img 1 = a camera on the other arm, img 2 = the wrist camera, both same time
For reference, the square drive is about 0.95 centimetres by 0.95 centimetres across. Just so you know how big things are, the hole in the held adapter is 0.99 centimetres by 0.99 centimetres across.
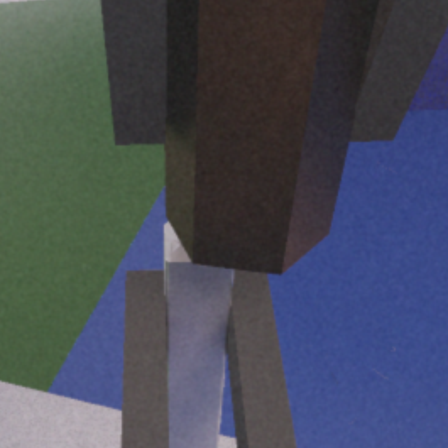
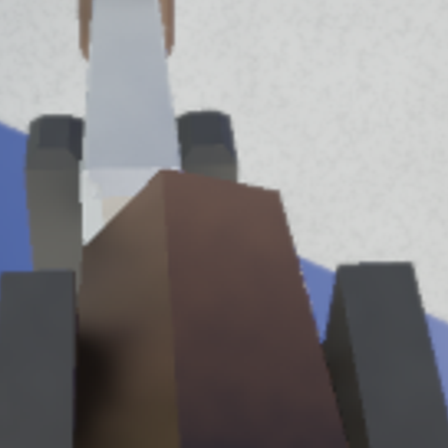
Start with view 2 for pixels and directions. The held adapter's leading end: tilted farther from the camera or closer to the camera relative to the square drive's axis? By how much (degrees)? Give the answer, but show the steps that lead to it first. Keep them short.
If it were straight, the held adapter would be seen about 26° from end-on
It's seen about 28° from end-on
Its rear end leans 28 - 26 = 2° farther from the camera, so its leading end points closer to the camera
So: 2 deg closer

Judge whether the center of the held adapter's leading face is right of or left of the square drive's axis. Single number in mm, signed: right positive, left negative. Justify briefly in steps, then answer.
Leading end at (195, 267), square drive at (132, 224)
Gap along the axis ≈ 2.5 mm
Pushed straight on, it lands at (194, 256)
Its miss has a component of 58.5 px right
Scale that way ≈ 10.71 px/mm
Offset = 58.5 / 10.71 = 5.5 mm
So: 5.5

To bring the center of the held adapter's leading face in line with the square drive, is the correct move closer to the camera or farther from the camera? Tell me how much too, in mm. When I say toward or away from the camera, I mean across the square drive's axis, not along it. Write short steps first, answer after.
View 2: leading end at (195, 267), square drive at (132, 224)
View 1: leading end at (245, 226), square drive at (199, 229)
Let g be the gap along the axis, d the offset away from view 2's camera, and s the offset to the right in view 2
s ≈ 5.5 mm
In view 2 it looks 4.2 mm out along the axis: 0.4 g + 0.92 d - 0.06 s = 4.2
In view 1 it looks 0.5 mm out along the axis: 0.84 g - 0.54 d + 0.09 s = 0.5
Solving: g = 2.5 mm, d = 3.8 mm
So: 3.8 mm closer

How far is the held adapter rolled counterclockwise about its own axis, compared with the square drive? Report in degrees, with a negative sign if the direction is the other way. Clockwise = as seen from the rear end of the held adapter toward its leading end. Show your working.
Across its leading end, its midline runs from (101, 294) to (293, 239)
Matched to the square drive, that would run from (96, 269) to (296, 265)
So it's rolled about 17° counterclockwise
So: 17
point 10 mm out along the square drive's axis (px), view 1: (201, 162)
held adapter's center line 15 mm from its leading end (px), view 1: (256, 117)
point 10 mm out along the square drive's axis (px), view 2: (134, 270)
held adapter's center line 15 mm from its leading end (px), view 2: (205, 353)
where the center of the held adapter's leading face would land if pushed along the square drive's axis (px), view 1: (243, 242)
